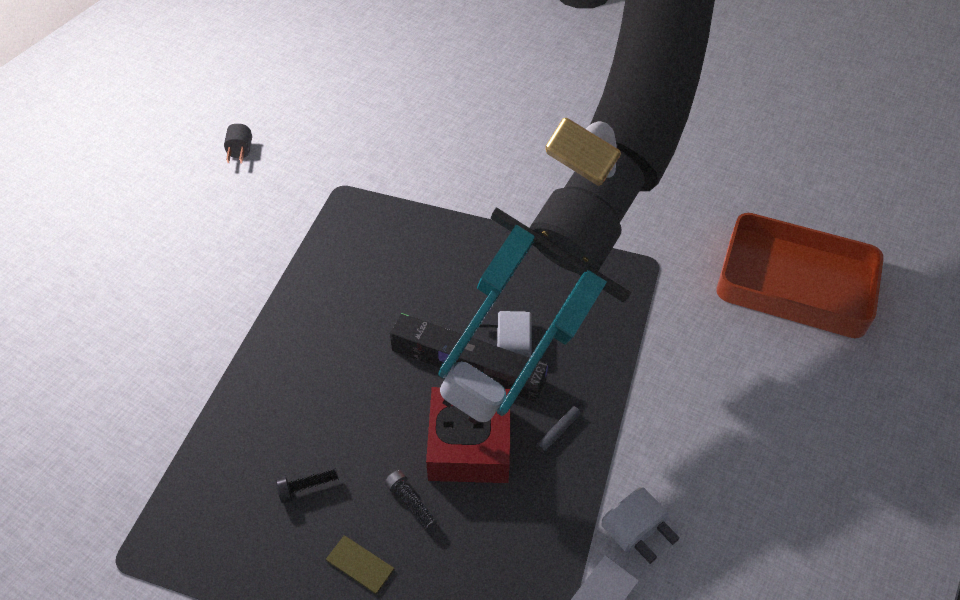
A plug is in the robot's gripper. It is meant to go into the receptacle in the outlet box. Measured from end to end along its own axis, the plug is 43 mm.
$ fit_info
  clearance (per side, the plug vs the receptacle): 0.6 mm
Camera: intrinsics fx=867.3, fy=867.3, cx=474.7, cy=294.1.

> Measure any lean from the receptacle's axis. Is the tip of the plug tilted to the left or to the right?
The tip is tilted to the left.

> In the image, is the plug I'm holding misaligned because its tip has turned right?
No

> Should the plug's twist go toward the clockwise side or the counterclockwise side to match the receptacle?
counterclockwise

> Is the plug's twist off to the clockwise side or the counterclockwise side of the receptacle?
clockwise

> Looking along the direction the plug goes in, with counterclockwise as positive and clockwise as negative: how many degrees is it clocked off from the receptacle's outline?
-25.5°

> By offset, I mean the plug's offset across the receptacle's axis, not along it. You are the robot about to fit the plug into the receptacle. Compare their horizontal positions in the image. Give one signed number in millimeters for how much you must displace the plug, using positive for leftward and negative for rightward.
-2.6 mm

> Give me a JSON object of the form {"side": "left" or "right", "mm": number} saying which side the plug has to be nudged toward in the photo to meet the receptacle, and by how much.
{"side": "right", "mm": 2.6}
